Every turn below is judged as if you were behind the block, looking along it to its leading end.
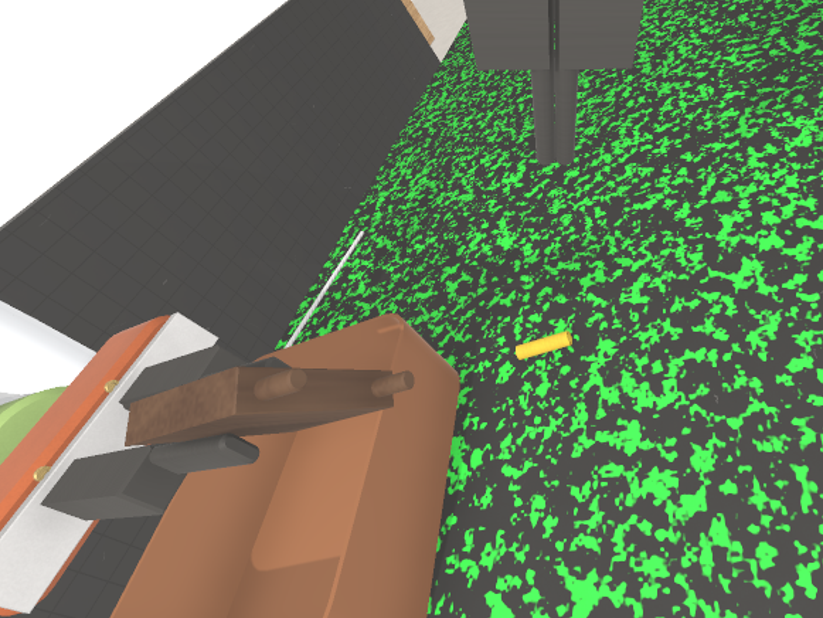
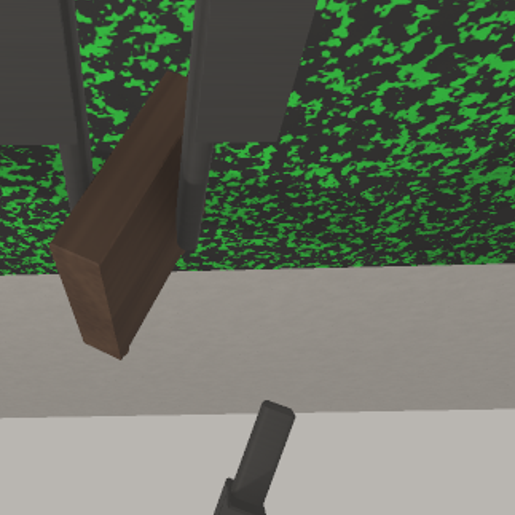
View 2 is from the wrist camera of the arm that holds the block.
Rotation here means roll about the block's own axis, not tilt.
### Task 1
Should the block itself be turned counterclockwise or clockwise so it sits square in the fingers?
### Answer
Counterclockwise
